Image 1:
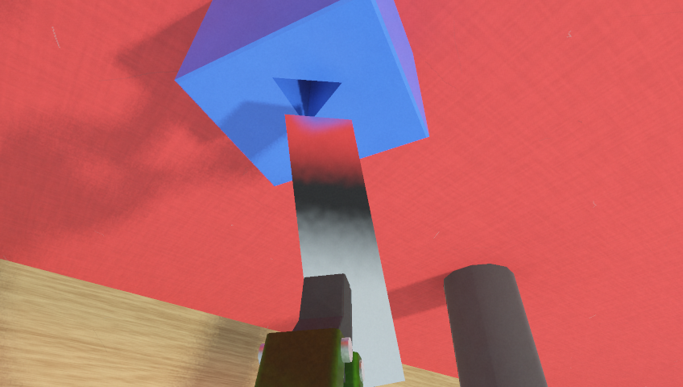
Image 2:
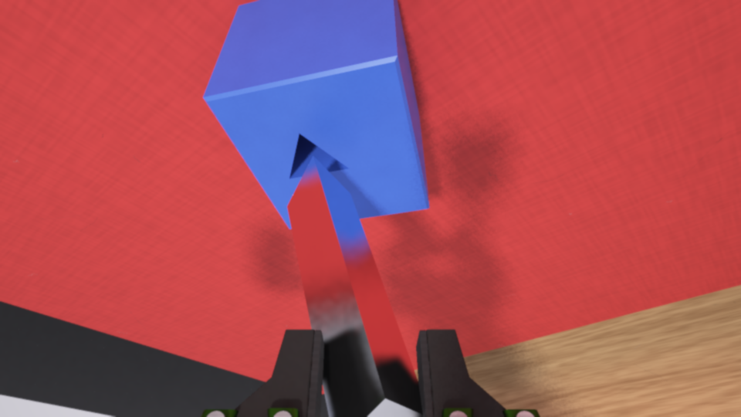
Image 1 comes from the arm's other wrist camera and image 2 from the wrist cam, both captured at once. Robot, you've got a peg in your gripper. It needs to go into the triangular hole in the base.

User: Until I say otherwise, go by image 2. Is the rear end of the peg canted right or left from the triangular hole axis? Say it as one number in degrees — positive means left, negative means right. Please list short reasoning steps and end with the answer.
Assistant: Tip at (317, 186)
50 mm back along its center line: (348, 294)
If it were straight, that would be at (304, 310)
The difference has a component of 40.8 px right
At about 3.36 px/mm, that's 40.8 / 3.36 = 12.1 mm
Its rear end leans asin(12.1 / 50) = 14° that way, so its tip points left
Answer: -14

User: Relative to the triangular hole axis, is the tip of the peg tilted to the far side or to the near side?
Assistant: far side

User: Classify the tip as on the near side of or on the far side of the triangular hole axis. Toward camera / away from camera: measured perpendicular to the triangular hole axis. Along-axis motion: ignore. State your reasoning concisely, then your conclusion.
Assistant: Image 2: tip at (317, 186), triangular hole at (312, 161)
Image 1: tip at (313, 129), triangular hole at (307, 96)
Let g be the gap along the axis, d the offset away from image 2's camera, and s the offset to the right in image 2
s ≈ 2.7 mm
In image 2 it looks 9.0 mm out along the axis: 0.71 g + 0.7 d - 0.01 s = 9.0
In image 1 it looks 3.8 mm across the axis (right is positive): -0.98 d + 0.19 s = 3.8
Solving: g = 16.0 mm, d = -3.4 mm
Answer: near side

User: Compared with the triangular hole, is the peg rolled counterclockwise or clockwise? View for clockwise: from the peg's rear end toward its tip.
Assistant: clockwise

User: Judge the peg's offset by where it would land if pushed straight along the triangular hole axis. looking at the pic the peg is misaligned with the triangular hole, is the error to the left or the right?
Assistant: to the right

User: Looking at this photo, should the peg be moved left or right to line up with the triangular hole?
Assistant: It should be moved left.
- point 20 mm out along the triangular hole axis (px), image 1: (303, 131)
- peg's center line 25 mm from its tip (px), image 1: (323, 189)
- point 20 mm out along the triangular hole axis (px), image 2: (308, 199)
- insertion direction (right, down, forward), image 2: [0.00, -0.78, 0.63]
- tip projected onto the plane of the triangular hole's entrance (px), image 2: (320, 156)
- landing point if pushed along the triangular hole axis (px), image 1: (316, 102)

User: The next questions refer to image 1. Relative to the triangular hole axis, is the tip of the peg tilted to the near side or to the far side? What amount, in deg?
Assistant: 13° to the near side

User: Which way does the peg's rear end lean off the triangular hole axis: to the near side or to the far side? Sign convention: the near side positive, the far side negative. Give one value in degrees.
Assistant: -13

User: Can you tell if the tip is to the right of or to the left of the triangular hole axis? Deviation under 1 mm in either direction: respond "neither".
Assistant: right

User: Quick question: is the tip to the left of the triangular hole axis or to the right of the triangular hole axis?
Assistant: right
